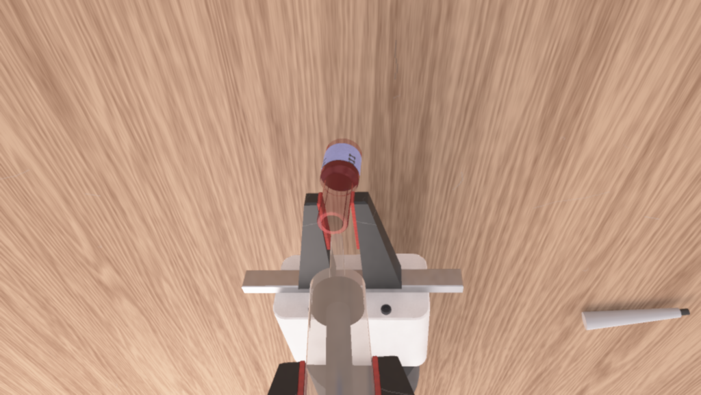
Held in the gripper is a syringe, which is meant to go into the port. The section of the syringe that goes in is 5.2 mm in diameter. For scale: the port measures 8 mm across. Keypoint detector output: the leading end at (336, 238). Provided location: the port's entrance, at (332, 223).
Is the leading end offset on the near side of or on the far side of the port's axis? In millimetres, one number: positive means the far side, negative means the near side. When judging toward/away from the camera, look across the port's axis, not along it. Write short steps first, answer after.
Leading end at (336, 238), port at (332, 223)
Gap along the axis ≈ 4.7 mm
Pushed straight in, it lands at (338, 229)
Its miss has a component of 4.8 px to the far side
Scale that way ≈ 1.99 px/mm
Offset = 4.8 / 1.99 = 2.4 mm
So: 2.4
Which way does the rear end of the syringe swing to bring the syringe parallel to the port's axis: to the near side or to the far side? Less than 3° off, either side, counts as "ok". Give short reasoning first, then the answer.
Leading end at (336, 238)
50 mm back along its center line: (338, 356)
If it were straight, that would be at (317, 368)
The difference has a component of 12.4 px to the near side
At about 1.98 px/mm, that's 12.4 / 1.98 = 6.3 mm
Its rear end leans asin(6.3 / 50) = 7° that way, so its leading end points to the far side
So: far side
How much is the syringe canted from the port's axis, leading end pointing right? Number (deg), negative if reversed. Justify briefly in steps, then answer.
Leading end at (336, 238)
50 mm back along its center line: (338, 356)
If it were straight, that would be at (317, 368)
The difference has a component of 18.6 px right
At about 3.75 px/mm, that's 18.6 / 3.75 = 5.0 mm
Its rear end leans asin(5.0 / 50) = 6° that way, so its leading end points left
So: -6
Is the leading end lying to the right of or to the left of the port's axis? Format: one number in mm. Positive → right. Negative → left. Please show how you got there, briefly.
Leading end at (336, 238), port at (332, 223)
Gap along the axis ≈ 4.7 mm
Pushed straight in, it lands at (338, 229)
Its miss has a component of 6.4 px right
Scale that way ≈ 2.74 px/mm
Offset = 6.4 / 2.74 = 2.3 mm
So: 2.3
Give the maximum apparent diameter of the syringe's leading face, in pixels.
12
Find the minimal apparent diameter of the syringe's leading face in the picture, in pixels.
9
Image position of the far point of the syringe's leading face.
(336, 242)
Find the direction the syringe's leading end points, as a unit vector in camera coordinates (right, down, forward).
[-0.04, -0.55, 0.84]
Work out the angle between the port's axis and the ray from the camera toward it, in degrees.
43
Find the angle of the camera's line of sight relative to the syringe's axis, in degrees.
38
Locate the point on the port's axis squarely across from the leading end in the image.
(330, 232)
